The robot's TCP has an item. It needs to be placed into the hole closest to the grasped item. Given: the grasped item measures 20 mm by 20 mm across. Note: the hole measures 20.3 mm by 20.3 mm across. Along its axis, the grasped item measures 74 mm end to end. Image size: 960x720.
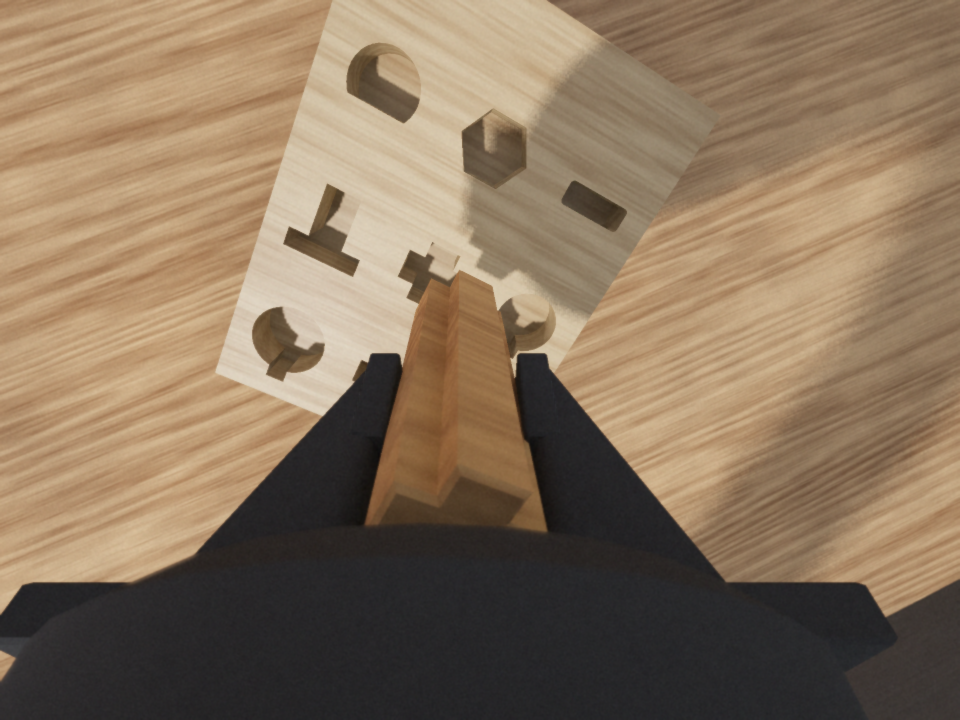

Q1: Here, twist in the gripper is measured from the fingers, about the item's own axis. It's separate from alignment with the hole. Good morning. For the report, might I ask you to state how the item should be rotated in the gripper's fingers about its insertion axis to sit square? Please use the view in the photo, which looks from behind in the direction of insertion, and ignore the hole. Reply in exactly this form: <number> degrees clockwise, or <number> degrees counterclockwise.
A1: 28 degrees counterclockwise
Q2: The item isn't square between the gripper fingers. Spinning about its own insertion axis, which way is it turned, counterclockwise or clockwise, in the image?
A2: clockwise
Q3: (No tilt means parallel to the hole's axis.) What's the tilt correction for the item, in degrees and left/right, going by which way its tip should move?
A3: 2° right
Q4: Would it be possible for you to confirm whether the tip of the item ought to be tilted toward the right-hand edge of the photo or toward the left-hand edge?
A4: It ought to be tilted toward the right-hand edge.
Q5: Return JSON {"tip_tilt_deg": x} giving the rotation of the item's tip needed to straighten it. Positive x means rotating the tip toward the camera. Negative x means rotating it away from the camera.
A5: {"tip_tilt_deg": -3}
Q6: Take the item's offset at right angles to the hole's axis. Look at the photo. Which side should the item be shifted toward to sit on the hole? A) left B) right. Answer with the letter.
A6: A
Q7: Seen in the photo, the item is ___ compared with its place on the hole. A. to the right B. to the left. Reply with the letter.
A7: A
